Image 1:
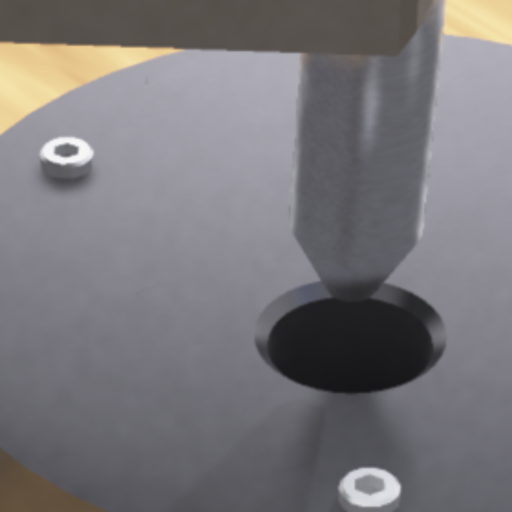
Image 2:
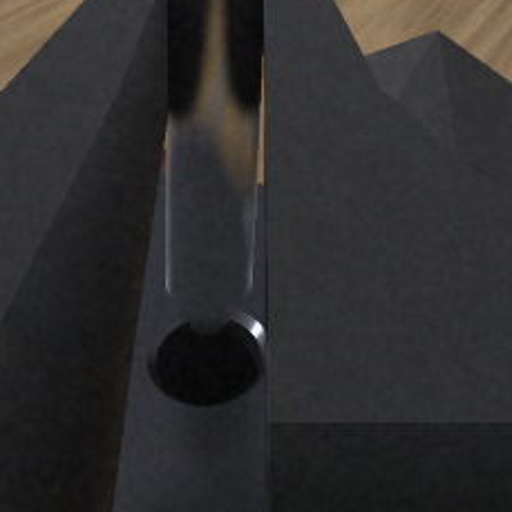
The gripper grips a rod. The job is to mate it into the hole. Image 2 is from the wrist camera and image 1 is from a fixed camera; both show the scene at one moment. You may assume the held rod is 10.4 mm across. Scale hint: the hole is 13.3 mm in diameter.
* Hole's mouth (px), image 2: (208, 352)
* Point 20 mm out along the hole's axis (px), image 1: (355, 123)
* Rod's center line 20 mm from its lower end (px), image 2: (211, 182)
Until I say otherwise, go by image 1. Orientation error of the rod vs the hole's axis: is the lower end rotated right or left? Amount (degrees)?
Left, 3 degrees
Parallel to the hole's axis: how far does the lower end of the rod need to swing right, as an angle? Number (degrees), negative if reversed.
3
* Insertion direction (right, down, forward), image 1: [0.01, 0.78, 0.63]
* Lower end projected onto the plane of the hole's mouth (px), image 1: (349, 335)
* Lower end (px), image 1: (350, 285)
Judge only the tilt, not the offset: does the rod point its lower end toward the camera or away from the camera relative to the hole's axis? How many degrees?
Away, 4 degrees
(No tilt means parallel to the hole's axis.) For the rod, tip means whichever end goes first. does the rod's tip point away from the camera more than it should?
yes
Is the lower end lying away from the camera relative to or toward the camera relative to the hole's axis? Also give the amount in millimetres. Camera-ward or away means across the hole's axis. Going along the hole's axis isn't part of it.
Toward, 0.1 mm
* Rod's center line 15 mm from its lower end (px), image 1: (363, 132)
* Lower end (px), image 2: (207, 322)
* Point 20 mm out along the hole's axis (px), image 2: (203, 223)
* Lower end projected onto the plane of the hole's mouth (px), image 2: (209, 352)
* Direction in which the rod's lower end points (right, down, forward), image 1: [-0.04, 0.74, 0.68]
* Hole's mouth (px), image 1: (350, 334)
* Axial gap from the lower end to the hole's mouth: 4.9 mm
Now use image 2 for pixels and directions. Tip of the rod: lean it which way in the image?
Right
